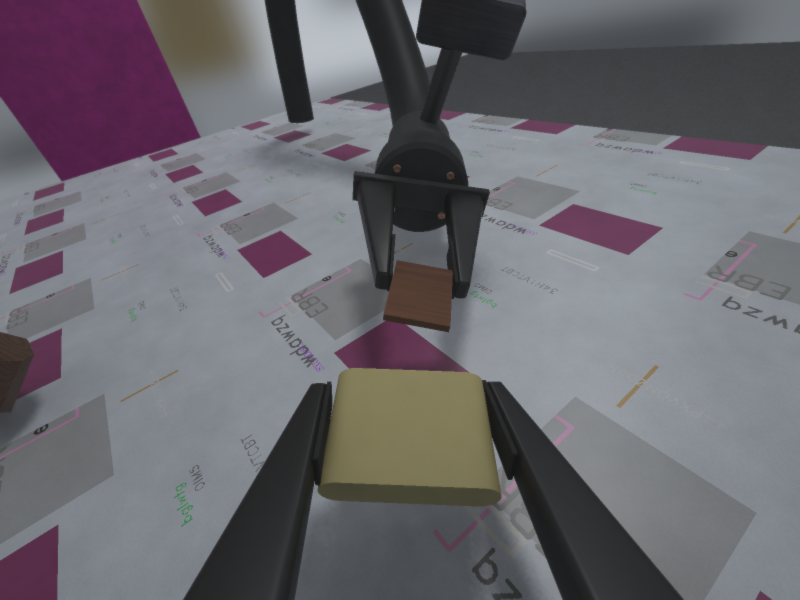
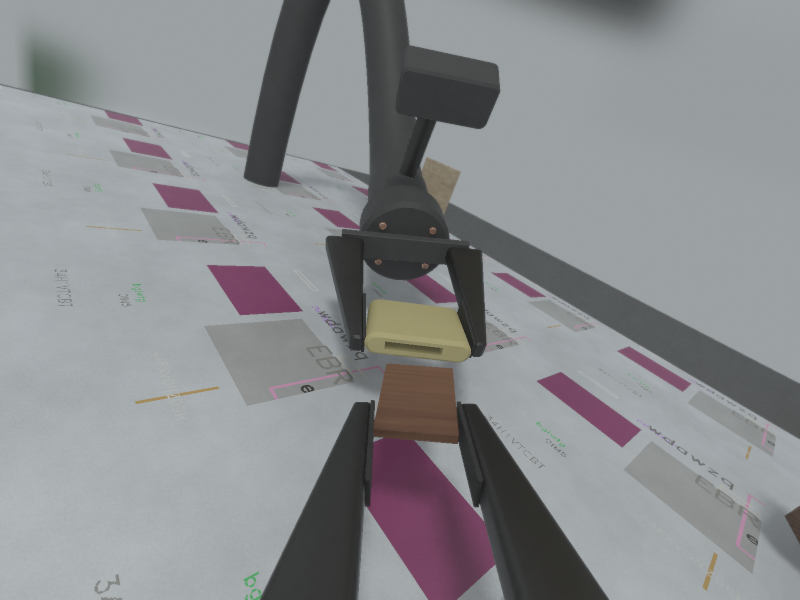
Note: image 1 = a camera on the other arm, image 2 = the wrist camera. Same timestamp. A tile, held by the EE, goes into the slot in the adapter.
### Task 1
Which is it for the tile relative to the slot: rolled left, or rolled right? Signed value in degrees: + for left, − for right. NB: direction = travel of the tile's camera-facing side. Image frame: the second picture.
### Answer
+6

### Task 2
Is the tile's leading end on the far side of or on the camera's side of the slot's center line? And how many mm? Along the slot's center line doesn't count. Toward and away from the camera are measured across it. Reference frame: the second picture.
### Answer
camera's side, 3.9 mm

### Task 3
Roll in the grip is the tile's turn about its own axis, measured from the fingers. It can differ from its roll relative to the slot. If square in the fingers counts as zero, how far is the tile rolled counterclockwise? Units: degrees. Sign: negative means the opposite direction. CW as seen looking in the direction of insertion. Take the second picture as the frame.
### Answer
0

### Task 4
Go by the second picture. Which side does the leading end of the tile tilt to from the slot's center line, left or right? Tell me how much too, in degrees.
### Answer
right, 6°

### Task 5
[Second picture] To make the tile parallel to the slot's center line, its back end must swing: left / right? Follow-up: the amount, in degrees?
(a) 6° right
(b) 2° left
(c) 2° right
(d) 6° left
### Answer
a
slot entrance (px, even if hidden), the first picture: [416, 376]
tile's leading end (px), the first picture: [416, 323]
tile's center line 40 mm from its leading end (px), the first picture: [424, 268]
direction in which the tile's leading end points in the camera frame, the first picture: [-0.13, 0.63, -0.76]
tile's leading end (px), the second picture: [419, 369]
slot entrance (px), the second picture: [413, 348]
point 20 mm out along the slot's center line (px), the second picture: [416, 371]
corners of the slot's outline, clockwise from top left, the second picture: [385, 341], [443, 348], [441, 355], [384, 348]
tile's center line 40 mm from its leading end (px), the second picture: [415, 435]
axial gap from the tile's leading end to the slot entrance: 24.4 mm
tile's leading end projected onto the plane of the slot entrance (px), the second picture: [415, 341]
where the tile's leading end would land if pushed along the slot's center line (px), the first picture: [416, 369]
